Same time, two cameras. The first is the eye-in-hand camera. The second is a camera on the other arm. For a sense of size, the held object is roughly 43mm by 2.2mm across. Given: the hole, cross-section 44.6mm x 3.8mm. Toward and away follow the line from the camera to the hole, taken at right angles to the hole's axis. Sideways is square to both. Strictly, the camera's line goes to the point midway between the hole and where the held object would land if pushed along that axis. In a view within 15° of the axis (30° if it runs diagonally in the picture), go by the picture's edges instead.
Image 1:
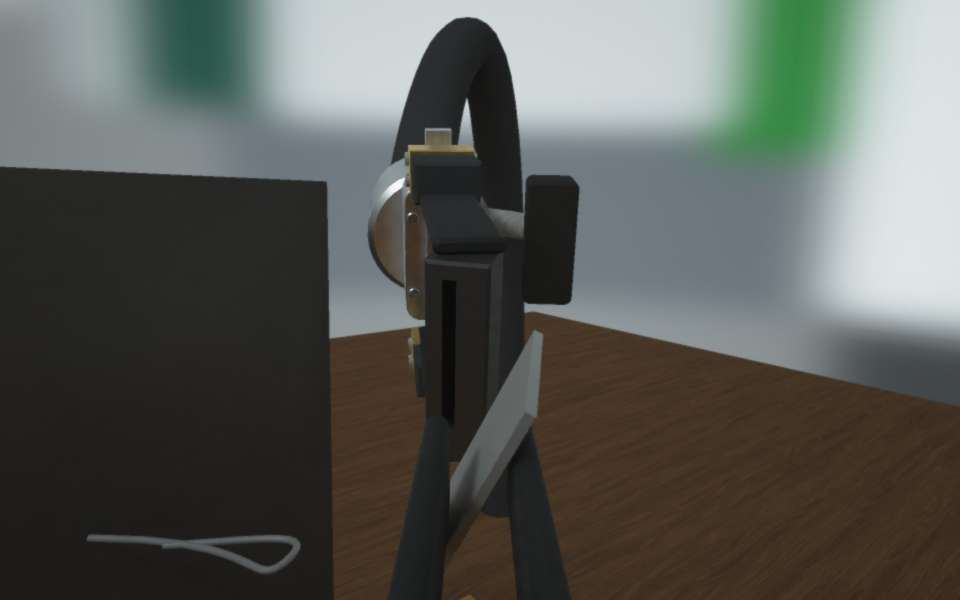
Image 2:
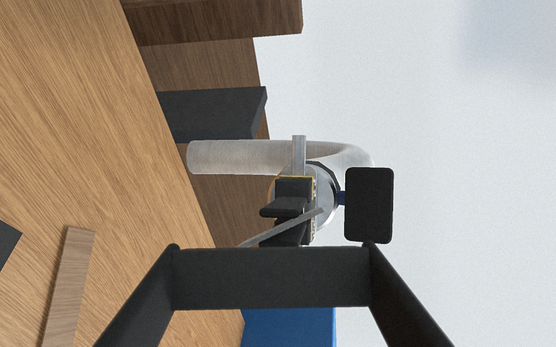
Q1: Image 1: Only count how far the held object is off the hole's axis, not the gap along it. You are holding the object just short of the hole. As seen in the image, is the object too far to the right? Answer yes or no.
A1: Yes
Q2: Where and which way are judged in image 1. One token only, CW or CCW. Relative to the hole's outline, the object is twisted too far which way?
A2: CW
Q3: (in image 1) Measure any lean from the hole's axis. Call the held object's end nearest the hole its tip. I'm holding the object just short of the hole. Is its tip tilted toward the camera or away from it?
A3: Away from the camera.
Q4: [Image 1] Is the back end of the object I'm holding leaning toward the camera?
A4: Yes.
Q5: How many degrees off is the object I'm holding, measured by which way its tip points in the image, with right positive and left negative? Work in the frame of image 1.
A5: -2°
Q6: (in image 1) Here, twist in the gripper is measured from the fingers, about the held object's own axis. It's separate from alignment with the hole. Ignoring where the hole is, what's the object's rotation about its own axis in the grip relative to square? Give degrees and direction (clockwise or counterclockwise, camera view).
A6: 26° clockwise
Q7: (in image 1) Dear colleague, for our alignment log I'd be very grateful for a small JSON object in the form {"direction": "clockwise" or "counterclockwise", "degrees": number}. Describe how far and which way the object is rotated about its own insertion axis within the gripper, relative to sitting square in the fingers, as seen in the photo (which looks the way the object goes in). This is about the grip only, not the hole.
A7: {"direction": "clockwise", "degrees": 26}
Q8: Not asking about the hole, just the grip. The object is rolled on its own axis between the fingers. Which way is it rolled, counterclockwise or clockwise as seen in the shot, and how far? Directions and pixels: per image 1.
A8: Clockwise, 26°
